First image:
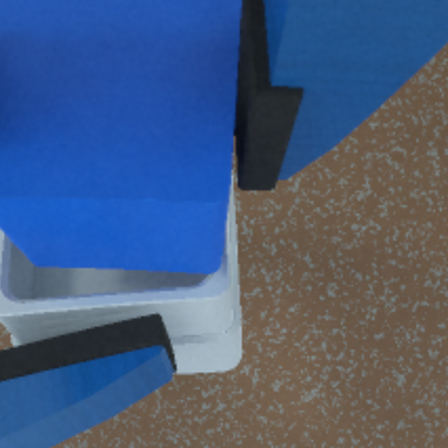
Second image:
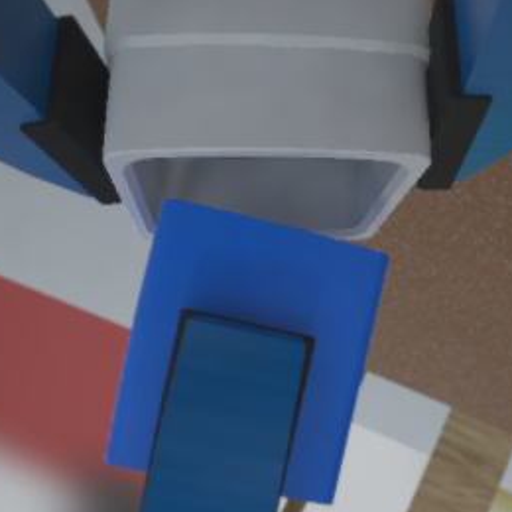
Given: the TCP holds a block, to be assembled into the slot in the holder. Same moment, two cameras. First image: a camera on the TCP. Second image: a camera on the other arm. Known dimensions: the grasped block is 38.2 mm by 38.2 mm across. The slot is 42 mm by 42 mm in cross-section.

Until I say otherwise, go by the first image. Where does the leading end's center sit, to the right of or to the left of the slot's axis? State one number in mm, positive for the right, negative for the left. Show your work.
Leading end at (131, 180), slot at (107, 201)
Gap along the axis ≈ 6.0 mm
Pushed straight in, it lands at (136, 195)
Its miss has a component of 29.1 px to the right
Scale that way ≈ 4.8 px/mm
Offset = 29.1 / 4.8 = 6.1 mm
Answer: 6.1

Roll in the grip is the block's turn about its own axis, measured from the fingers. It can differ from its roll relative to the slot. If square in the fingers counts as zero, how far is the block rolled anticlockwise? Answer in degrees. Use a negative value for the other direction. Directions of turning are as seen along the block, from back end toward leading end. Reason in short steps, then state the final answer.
Across its leading end, its midline runs from (38, 178) to (226, 185)
Square in the fingers, that would run from (38, 187) to (226, 176)
So it's rolled about 6° clockwise
Answer: -6

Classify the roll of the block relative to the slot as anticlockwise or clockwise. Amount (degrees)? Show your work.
Across its leading end, its midline runs from (38, 178) to (226, 185)
Matched to the slot, that would run from (38, 187) to (226, 176)
So it's rolled about 6° clockwise
Answer: Clockwise, 6°

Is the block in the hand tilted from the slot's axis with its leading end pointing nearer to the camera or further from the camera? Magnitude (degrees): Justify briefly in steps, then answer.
If it were straight, the block would be seen about 36° from end-on
It's seen about 22° from end-on
Its back end leans 36 - 22 = 14° nearer to the camera, so its leading end points further from the camera
Answer: Further, 14°
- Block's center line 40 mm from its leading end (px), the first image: (107, 88)
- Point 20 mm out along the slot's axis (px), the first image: (86, 146)
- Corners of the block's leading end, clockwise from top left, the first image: (49, 98), (231, 103), (220, 274), (28, 266)
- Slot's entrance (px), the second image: (261, 203)
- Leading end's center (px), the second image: (264, 243)
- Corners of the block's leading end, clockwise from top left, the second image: (163, 196), (393, 255), (336, 280), (164, 238)
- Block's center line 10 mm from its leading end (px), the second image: (251, 295)
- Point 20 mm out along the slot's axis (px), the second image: (261, 312)
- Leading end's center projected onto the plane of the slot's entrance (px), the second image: (264, 213)
